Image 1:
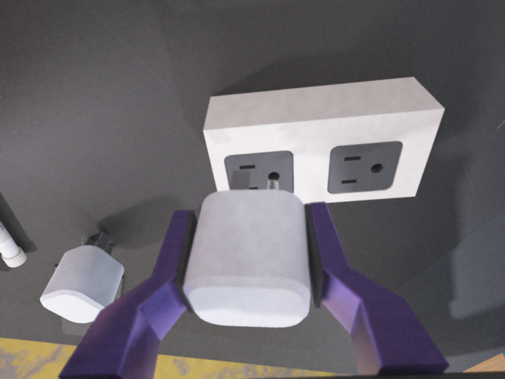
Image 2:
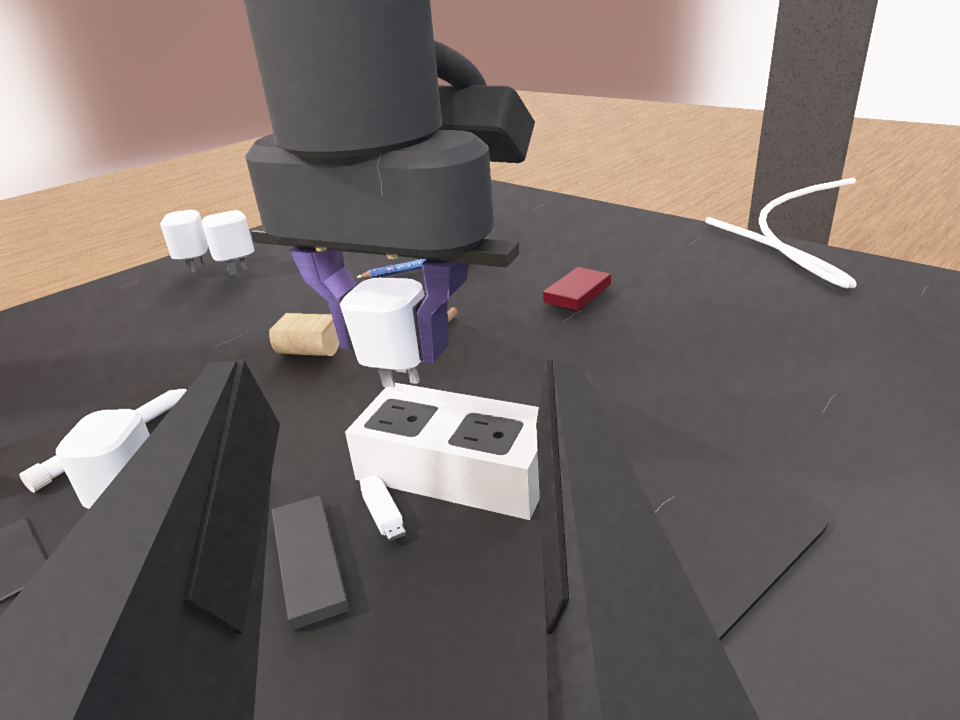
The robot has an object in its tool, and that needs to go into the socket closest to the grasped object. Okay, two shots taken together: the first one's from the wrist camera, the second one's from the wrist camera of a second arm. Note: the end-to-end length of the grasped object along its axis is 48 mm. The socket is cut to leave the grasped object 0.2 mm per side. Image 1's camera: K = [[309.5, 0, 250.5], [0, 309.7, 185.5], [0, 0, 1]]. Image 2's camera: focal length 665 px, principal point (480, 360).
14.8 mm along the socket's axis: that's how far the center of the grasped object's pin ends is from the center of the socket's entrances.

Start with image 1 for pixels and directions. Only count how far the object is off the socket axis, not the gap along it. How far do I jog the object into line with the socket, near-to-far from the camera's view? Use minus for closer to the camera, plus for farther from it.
+9.6 mm
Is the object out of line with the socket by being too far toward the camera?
Yes
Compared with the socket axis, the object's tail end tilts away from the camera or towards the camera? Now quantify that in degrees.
4° away
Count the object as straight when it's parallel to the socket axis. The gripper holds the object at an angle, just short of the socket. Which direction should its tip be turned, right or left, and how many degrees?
Left, 4 degrees
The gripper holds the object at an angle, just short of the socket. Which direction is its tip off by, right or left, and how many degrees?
Right, 4 degrees
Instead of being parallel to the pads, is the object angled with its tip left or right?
Right
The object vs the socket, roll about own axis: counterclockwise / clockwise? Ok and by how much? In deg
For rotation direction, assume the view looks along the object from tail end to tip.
1° clockwise
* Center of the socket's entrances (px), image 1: (260, 177)
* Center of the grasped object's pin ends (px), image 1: (256, 183)
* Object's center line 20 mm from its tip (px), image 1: (253, 225)
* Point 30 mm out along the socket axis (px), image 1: (262, 230)
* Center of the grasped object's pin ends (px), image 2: (404, 380)
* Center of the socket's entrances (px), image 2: (401, 416)
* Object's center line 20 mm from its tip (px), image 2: (395, 345)
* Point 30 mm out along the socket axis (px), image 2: (392, 363)
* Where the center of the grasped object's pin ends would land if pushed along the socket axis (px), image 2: (408, 405)
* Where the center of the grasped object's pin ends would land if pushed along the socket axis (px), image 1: (256, 160)
